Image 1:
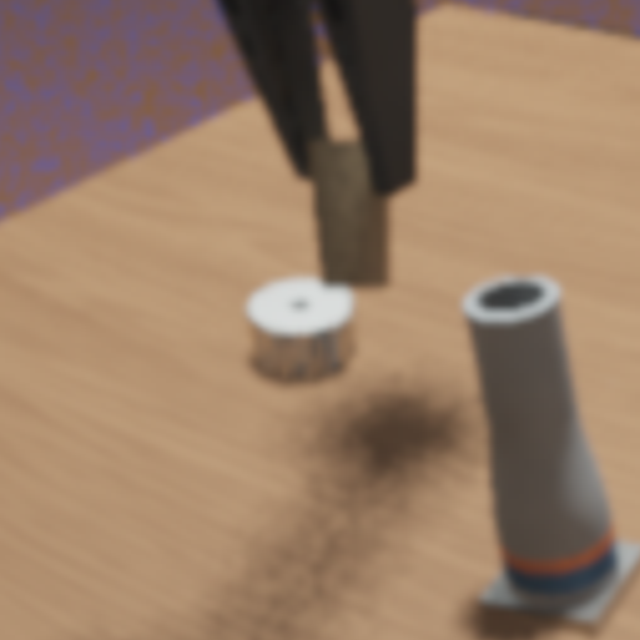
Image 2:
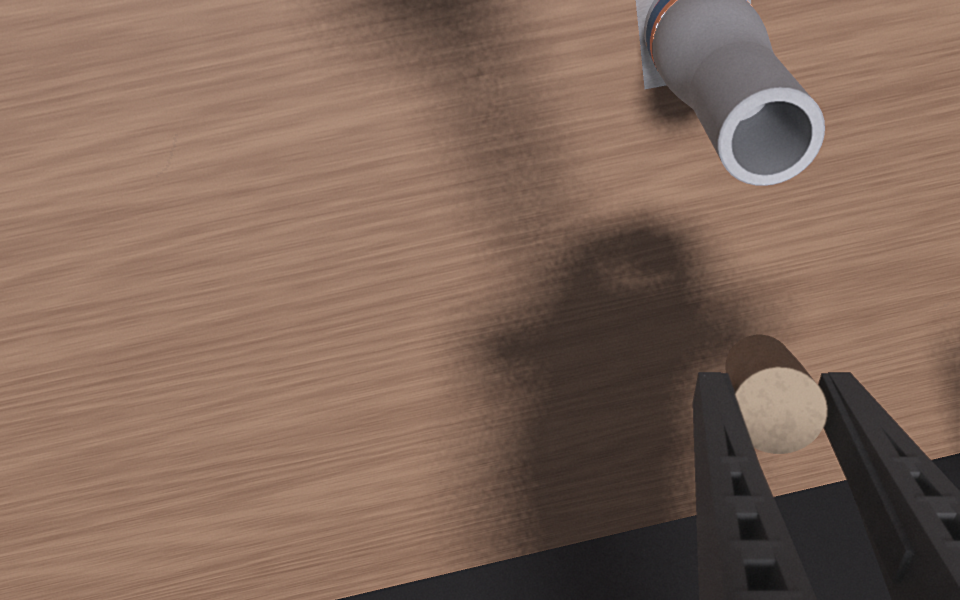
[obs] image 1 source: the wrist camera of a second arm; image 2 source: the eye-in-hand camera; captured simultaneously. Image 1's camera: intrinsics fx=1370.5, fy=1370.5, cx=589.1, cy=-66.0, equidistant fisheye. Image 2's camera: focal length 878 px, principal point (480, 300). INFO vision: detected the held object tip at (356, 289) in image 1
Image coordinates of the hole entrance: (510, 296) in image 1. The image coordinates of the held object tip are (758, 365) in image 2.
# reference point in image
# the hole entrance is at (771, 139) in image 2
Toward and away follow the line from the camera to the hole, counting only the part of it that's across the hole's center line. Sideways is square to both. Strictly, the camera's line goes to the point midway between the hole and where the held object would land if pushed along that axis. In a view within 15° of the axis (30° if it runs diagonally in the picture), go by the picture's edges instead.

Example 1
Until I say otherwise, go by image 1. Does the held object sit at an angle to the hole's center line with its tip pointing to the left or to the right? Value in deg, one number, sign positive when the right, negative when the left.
-8

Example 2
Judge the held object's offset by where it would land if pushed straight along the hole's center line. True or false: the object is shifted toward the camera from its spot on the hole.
True

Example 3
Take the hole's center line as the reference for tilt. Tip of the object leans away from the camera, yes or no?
No

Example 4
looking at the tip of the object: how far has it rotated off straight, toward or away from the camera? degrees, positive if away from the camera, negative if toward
-22°

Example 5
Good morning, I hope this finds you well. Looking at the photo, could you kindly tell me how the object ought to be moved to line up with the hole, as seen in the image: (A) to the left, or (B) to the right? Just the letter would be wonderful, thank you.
B
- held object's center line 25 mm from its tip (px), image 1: (349, 161)
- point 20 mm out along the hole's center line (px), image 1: (495, 213)
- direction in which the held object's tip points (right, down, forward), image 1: [0.06, 0.97, -0.21]
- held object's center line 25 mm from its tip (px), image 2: (775, 404)
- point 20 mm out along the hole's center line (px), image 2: (801, 182)
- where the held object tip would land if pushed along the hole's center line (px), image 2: (734, 309)
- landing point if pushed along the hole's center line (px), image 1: (377, 382)
